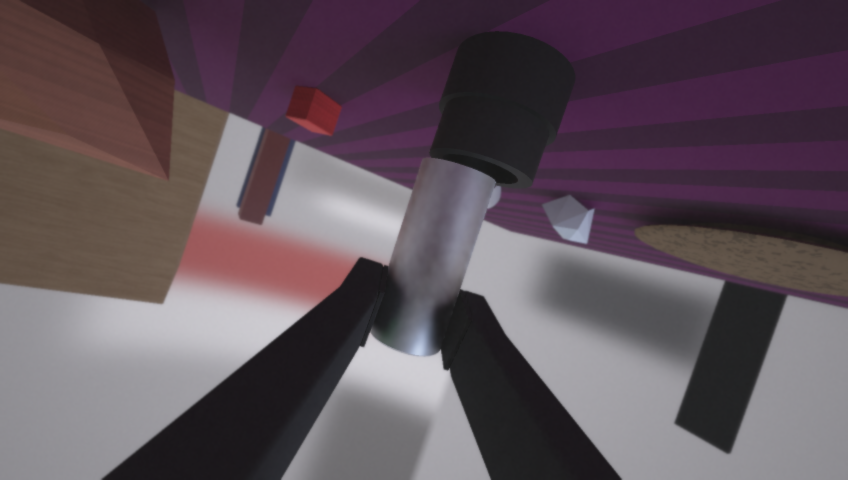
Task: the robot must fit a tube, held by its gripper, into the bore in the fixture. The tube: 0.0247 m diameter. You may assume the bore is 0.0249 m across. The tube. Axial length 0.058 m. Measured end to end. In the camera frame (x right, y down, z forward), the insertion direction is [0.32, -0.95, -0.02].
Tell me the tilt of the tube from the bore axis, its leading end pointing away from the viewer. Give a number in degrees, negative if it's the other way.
-2
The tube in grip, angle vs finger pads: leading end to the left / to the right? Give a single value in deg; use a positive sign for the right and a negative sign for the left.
-1
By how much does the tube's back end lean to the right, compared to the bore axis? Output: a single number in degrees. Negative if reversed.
1
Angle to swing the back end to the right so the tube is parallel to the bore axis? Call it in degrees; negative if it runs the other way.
-1
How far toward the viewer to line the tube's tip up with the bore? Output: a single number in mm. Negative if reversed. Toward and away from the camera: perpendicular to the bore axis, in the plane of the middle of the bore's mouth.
0.9
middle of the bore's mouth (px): (479, 169)
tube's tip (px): (458, 171)
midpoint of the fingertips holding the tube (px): (414, 301)
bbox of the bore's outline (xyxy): [442, 154, 518, 183]
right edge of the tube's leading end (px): (495, 183)
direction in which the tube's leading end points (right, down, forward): [0.31, -0.95, -0.06]
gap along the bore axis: 2.4 mm
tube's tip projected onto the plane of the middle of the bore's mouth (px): (461, 164)
